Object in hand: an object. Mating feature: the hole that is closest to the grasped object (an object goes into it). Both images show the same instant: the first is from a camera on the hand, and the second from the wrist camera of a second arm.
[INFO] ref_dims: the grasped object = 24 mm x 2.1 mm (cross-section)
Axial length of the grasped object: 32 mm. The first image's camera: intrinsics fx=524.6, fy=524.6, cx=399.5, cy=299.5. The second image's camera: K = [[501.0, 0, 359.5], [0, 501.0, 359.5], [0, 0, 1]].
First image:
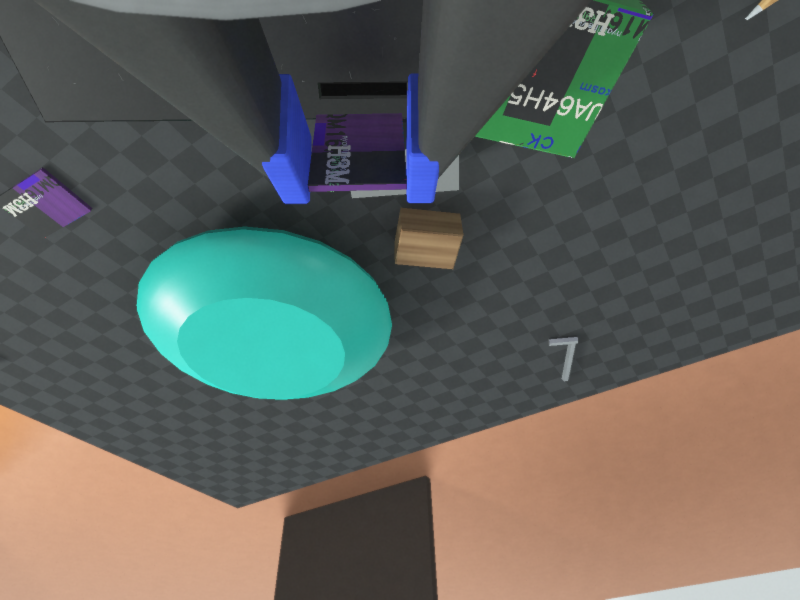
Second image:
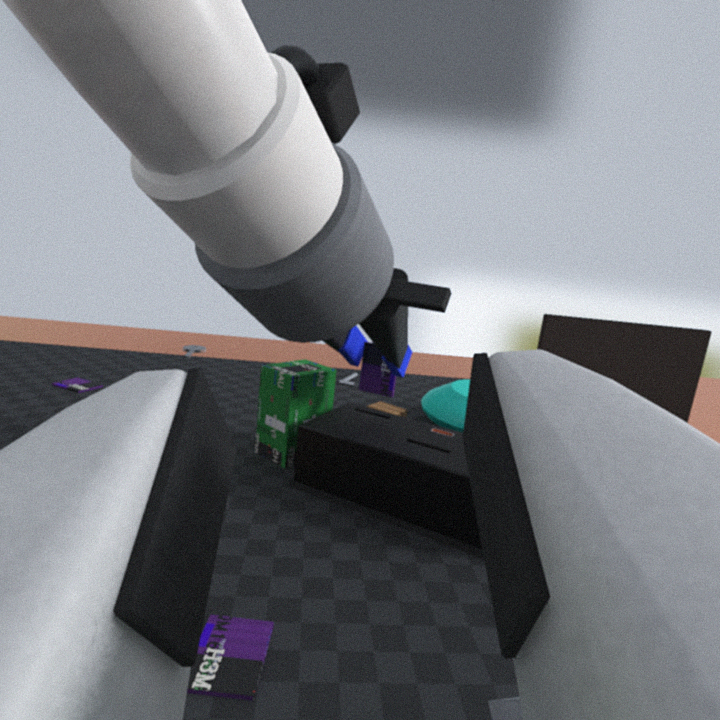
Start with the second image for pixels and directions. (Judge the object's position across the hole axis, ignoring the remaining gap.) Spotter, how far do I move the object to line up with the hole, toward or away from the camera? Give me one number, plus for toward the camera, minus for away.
+1.0 mm
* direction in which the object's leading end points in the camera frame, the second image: [-0.11, 0.98, 0.17]
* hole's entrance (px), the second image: [370, 412]
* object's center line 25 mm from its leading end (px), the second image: [380, 355]
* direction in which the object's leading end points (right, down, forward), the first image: [-0.04, -0.76, 0.65]
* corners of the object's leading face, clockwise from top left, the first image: [316, 114], [402, 112], [402, 119], [317, 121]
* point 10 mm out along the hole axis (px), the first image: [363, 106]
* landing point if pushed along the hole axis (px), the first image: [360, 95]
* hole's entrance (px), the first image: [364, 90]
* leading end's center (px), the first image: [359, 117]
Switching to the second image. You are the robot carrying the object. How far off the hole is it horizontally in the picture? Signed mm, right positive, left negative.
+1.6 mm
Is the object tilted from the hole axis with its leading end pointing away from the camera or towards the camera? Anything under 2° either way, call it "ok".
towards
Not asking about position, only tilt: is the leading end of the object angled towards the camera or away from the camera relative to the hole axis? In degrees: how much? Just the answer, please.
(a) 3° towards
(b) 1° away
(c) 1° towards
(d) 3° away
a
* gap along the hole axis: 12.9 mm
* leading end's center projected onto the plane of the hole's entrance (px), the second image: [373, 412]
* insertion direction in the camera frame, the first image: [-0.02, -0.73, 0.68]
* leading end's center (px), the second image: [375, 393]
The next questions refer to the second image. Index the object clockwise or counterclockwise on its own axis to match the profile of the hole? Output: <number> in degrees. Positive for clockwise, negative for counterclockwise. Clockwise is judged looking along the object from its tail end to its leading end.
0
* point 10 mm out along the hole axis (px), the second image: [372, 398]
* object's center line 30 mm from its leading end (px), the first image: [357, 182]
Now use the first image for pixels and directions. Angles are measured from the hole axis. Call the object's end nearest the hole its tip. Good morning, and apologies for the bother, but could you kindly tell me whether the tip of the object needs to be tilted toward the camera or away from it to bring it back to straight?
Away
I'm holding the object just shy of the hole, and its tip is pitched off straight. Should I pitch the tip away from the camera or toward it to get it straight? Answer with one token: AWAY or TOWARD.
AWAY
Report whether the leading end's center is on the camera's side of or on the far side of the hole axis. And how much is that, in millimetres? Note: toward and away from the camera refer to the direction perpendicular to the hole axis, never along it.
far side, 1.7 mm
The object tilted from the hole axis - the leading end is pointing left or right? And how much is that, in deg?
left, 1°
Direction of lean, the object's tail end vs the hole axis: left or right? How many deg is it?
right, 1°
